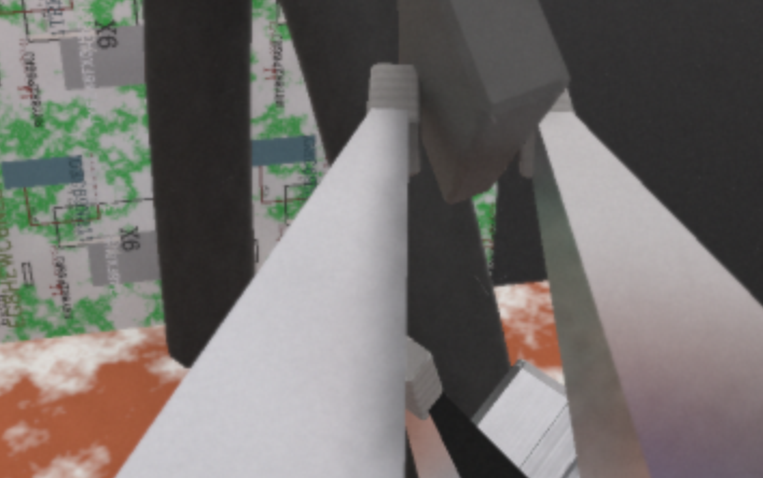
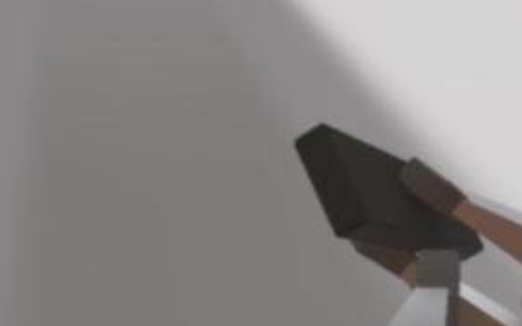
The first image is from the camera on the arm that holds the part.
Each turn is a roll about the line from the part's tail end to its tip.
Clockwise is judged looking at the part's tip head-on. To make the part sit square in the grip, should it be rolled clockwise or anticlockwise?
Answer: Anticlockwise
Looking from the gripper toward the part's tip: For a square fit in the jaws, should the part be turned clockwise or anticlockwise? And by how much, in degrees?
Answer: Clockwise, 21°
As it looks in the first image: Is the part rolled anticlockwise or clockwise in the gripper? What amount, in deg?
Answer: Anticlockwise, 21°
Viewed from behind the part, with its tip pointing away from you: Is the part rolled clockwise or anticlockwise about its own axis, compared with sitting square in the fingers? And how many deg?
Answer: Anticlockwise, 21°
